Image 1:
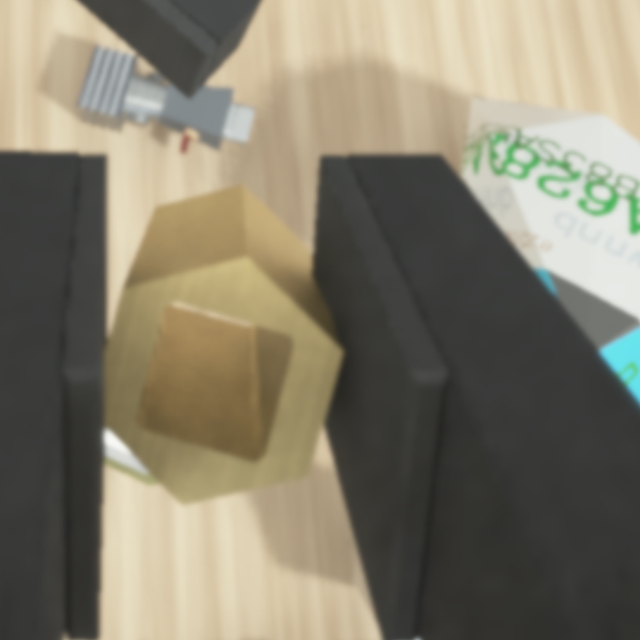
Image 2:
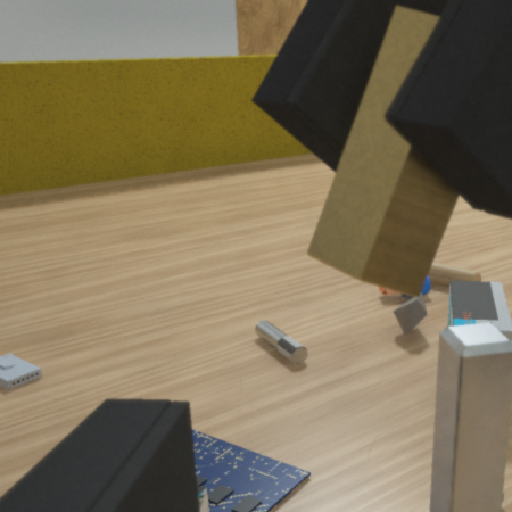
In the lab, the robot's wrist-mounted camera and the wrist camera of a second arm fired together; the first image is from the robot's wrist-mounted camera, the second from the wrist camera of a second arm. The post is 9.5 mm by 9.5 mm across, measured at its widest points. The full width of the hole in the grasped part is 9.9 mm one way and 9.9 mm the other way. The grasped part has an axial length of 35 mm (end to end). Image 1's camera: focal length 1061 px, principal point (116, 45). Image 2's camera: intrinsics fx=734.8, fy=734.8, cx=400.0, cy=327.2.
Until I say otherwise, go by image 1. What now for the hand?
Tilt the grasped part's rear end 4° right and 23° up in the image, pivoting on its leading end. Roll it 8° clockwise, as seen from its rear end. Shift the grasped part 10.3 mm left and 14.1 mm down in the image. Then slide it straight on.
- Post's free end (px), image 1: (126, 414)
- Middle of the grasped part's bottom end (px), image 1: (220, 270)
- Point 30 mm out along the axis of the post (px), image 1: (114, 401)
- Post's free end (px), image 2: (478, 333)
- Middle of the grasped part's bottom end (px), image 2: (365, 273)
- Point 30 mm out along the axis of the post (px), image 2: (494, 133)
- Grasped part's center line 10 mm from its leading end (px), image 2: (389, 208)
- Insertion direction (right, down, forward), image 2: [-0.03, 0.91, 0.41]
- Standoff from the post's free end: 9.9 mm
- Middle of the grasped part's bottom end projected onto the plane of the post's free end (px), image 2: (364, 335)
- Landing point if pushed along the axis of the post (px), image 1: (215, 284)
